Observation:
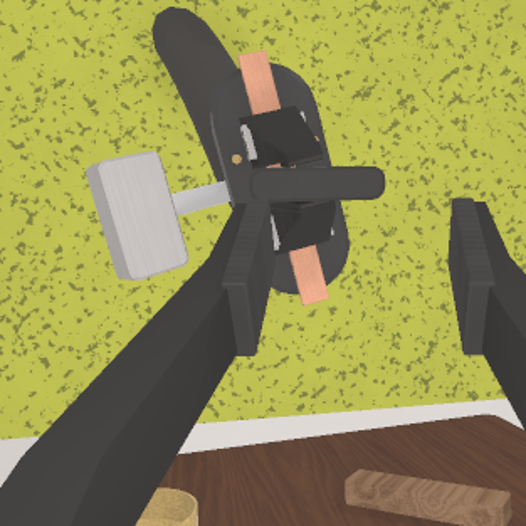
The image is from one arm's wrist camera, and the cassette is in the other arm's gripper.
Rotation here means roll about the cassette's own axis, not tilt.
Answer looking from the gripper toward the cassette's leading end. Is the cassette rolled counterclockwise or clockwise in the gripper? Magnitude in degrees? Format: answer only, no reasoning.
12° counterclockwise
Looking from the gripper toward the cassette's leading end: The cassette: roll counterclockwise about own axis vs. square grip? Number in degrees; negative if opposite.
+12
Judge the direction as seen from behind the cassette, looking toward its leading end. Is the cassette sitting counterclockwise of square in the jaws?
yes
